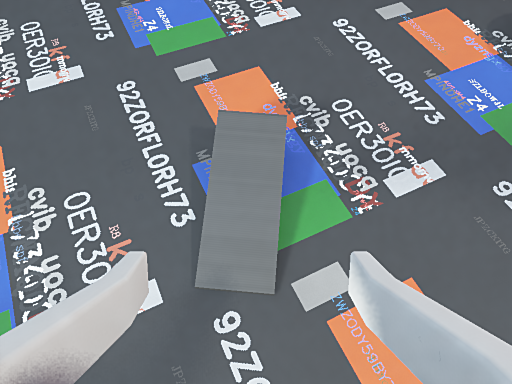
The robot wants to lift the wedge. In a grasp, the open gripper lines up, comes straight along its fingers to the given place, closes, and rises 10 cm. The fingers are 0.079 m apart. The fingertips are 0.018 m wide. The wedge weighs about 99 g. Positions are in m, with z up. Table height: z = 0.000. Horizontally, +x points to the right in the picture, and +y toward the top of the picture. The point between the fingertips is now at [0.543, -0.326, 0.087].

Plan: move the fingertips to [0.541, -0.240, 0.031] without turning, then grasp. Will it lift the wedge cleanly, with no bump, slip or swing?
No.

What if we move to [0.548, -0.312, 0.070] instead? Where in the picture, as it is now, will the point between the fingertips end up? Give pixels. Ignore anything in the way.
[260, 257]

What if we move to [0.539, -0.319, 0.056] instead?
[241, 281]

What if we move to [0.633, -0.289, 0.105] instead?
[470, 172]

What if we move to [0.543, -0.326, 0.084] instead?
[249, 276]
